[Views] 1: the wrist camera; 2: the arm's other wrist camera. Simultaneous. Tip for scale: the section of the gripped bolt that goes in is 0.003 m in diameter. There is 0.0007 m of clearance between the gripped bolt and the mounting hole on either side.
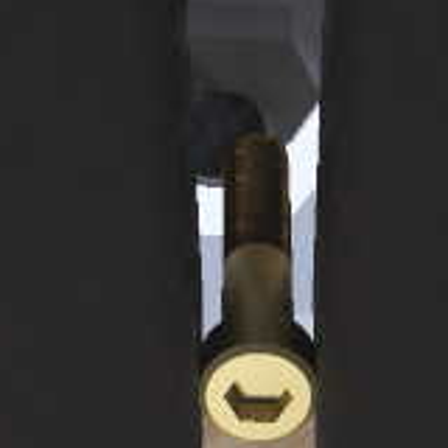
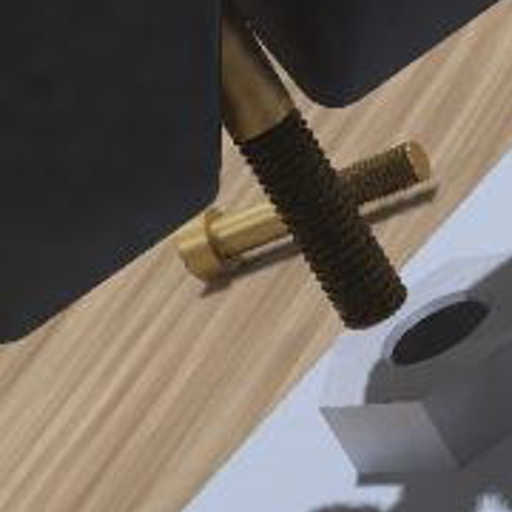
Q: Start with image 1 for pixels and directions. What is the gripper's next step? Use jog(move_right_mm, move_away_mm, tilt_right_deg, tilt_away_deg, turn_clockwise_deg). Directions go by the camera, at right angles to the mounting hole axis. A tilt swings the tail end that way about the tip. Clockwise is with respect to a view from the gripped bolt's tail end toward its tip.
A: jog(-1.7, 0.0, 0, 0, 0)

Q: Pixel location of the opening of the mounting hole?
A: (217, 138)

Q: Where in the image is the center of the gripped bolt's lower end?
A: (256, 160)

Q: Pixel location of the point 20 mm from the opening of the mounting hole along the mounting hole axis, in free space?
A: (213, 389)

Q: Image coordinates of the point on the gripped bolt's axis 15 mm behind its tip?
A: (257, 347)

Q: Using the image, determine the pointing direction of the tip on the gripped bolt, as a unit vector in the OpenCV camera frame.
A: [0.04, -0.53, 0.85]

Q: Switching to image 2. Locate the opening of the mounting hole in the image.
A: (435, 326)

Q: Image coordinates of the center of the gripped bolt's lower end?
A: (377, 310)

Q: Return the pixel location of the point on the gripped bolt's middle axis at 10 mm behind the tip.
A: (254, 107)

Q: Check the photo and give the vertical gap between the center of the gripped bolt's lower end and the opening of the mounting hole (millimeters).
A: 2.1 mm

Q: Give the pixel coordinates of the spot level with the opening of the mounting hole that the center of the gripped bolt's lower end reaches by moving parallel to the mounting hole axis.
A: (402, 351)

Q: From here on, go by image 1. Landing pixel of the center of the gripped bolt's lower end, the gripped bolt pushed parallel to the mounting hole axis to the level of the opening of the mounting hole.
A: (256, 138)
